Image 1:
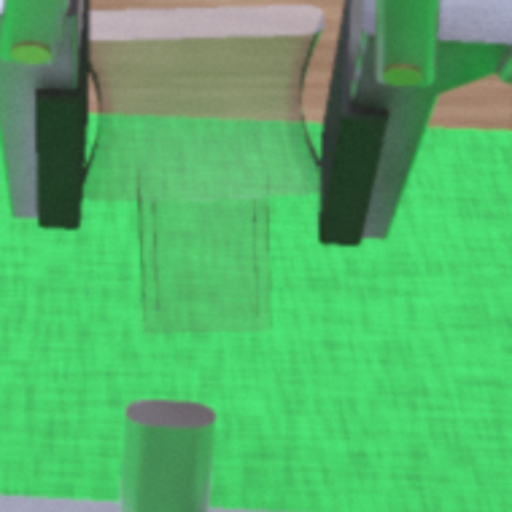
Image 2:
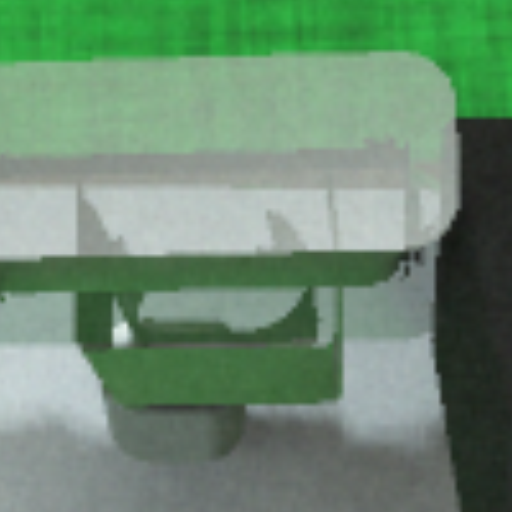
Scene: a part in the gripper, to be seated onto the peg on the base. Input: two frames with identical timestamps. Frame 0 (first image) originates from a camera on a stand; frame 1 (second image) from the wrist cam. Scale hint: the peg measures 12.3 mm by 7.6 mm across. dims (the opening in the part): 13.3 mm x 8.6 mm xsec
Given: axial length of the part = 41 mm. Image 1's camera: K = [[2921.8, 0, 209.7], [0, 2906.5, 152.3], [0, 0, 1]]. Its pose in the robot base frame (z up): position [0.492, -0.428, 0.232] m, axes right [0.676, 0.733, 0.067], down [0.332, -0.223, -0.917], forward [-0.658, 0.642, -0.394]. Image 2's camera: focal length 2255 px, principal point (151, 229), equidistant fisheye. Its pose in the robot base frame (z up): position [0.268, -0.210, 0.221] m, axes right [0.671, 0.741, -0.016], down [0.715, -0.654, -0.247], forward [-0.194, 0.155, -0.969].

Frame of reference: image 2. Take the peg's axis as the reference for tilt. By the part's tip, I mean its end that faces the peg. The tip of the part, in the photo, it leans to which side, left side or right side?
right
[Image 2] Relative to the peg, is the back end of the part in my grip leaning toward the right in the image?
No
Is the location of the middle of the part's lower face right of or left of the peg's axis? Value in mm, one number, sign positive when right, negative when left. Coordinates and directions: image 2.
4
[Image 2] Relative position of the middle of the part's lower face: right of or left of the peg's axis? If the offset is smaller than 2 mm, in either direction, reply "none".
Right
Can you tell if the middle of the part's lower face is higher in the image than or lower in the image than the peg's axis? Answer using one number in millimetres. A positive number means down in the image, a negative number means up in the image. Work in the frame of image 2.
0
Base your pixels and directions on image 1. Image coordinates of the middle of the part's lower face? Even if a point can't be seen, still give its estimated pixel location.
(207, 313)
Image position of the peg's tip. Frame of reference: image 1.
(170, 413)
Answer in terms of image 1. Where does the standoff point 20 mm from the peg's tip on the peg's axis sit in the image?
(180, 280)
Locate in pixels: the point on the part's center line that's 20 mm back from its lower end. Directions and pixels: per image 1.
(202, 174)
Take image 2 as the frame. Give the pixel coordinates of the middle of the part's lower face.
(227, 324)
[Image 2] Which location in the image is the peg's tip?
(174, 365)
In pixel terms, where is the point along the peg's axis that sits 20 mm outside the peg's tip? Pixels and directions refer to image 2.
(172, 312)
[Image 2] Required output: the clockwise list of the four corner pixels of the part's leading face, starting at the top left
(114, 246), (341, 242), (343, 403), (111, 407)
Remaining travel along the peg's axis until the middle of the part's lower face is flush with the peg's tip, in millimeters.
15 mm
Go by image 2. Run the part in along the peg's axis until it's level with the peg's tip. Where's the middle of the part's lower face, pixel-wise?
(224, 364)
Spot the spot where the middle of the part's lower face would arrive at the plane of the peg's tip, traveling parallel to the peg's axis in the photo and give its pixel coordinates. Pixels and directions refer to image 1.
(199, 414)
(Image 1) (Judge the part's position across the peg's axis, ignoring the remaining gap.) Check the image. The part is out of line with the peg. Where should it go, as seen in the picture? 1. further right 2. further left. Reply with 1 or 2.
2
